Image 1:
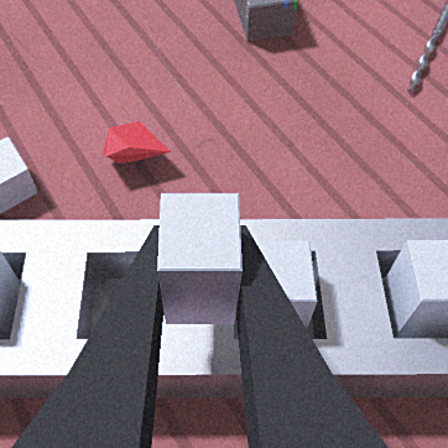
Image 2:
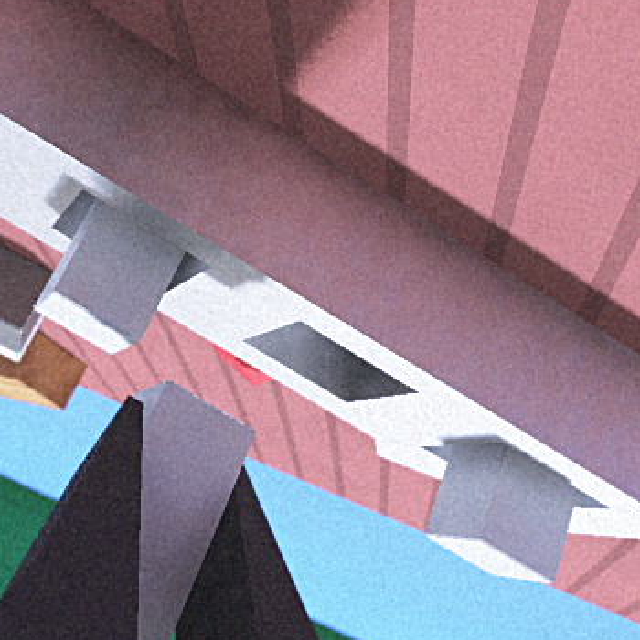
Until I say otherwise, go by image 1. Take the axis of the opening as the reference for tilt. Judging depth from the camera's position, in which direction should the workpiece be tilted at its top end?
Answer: Away from the camera's position
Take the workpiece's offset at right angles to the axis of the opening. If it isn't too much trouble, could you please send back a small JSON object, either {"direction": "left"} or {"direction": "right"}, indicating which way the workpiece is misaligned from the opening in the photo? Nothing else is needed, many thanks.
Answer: {"direction": "right"}
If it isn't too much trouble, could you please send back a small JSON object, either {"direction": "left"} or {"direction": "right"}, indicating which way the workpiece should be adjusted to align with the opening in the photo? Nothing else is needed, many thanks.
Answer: {"direction": "left"}
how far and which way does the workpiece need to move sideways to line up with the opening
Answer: 17 mm left
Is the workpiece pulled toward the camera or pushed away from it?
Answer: pulled
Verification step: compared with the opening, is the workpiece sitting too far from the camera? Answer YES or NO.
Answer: NO
